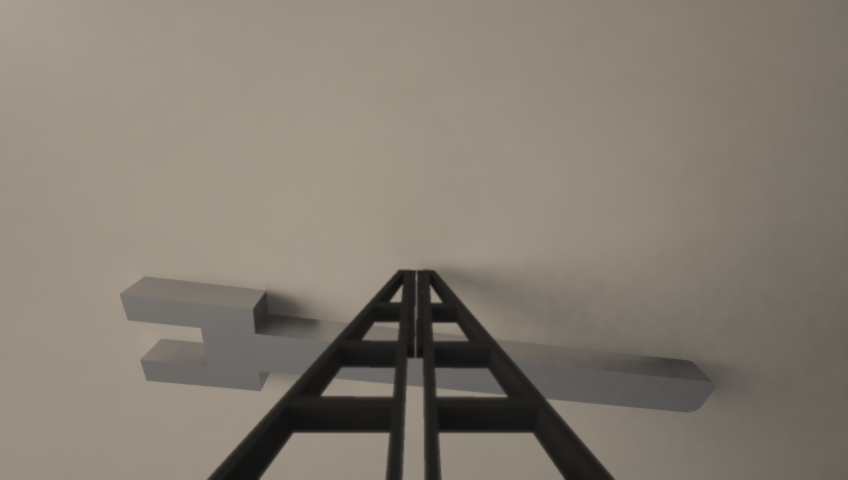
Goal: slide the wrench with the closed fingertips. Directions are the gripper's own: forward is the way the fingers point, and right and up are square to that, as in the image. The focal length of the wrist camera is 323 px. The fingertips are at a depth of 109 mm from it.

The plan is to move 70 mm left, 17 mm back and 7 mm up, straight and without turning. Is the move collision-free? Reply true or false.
true

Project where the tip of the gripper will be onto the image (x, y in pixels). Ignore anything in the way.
(160, 283)

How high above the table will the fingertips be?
22 mm

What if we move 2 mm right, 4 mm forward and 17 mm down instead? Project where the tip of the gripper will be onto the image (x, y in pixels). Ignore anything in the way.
(422, 308)

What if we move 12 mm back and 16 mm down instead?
(415, 335)

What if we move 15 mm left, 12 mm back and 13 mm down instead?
(368, 328)

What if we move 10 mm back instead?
(416, 292)
